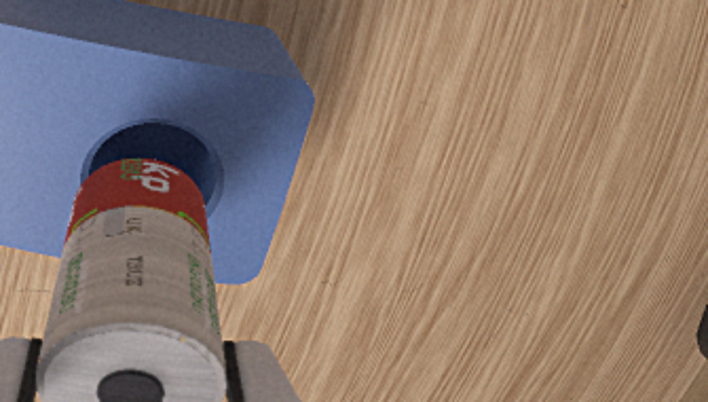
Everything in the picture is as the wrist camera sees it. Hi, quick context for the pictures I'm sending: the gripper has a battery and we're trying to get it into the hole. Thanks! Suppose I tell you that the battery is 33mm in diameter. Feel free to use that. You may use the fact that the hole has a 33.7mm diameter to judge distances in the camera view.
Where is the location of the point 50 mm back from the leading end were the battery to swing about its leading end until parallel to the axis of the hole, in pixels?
[134, 349]
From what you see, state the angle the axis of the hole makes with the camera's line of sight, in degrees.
29 degrees
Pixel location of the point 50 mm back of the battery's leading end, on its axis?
[132, 349]
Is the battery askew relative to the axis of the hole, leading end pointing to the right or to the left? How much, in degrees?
0 degrees
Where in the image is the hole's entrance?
[152, 183]
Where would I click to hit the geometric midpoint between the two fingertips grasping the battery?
[132, 351]
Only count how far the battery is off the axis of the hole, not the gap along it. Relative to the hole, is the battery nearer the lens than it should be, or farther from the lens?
Farther
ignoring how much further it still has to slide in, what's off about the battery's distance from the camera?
it's too far
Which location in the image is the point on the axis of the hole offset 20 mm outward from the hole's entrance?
[152, 223]
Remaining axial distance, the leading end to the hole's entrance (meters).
0.0113 m
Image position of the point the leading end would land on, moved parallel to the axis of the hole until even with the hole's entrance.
[139, 192]
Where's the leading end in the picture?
[138, 214]
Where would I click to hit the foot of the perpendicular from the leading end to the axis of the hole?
[152, 204]
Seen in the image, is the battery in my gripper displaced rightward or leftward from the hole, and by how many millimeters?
Leftward, 3.4 mm
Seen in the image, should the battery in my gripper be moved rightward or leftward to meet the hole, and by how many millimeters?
Rightward, 3.4 mm
